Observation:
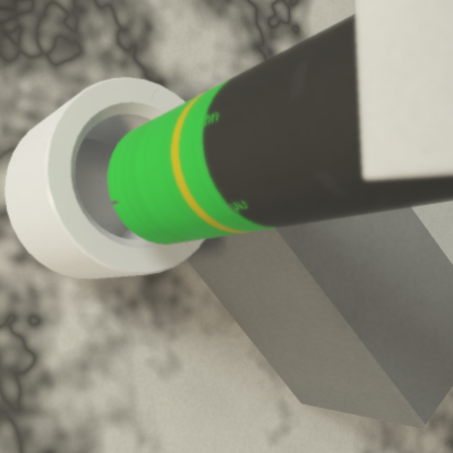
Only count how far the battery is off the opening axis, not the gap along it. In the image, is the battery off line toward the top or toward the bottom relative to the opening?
Toward the bottom
